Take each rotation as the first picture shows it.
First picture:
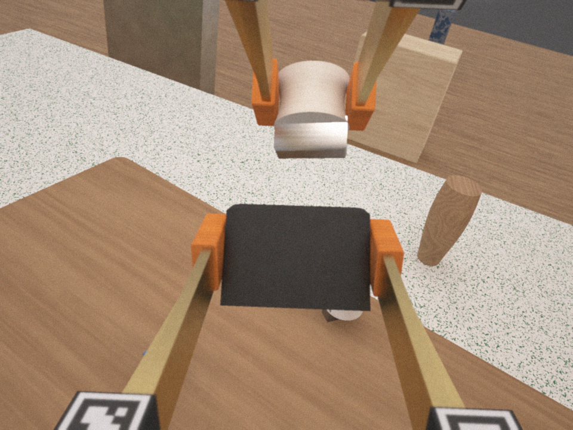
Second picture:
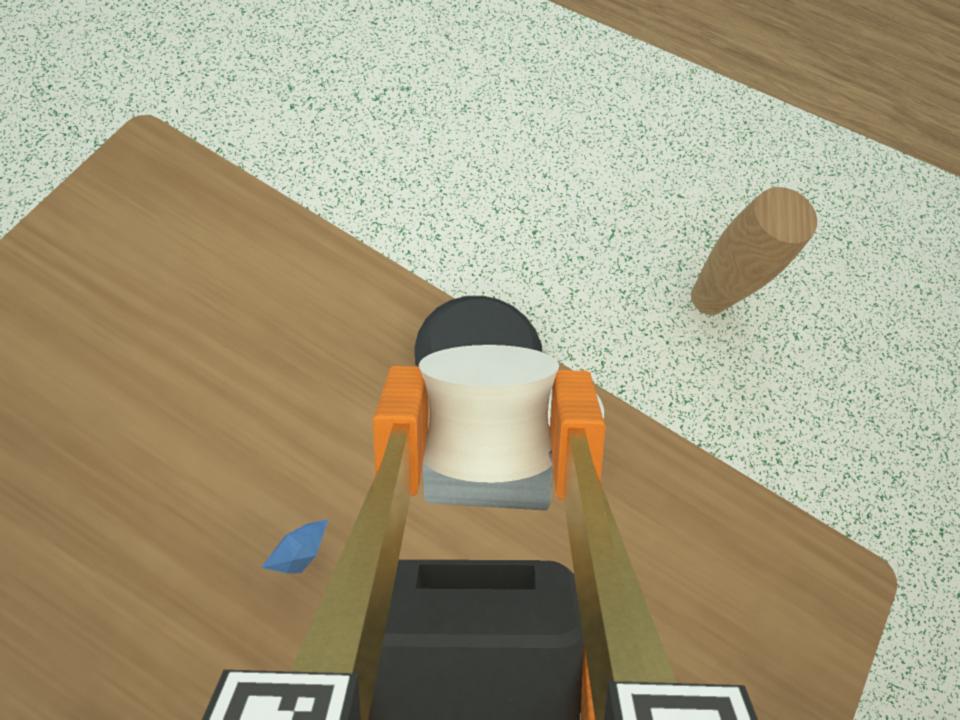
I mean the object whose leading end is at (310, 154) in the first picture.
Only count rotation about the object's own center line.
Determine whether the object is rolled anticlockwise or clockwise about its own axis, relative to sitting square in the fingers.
anticlockwise

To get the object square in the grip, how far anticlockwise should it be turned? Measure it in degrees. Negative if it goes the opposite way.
-6

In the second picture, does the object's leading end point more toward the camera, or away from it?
away
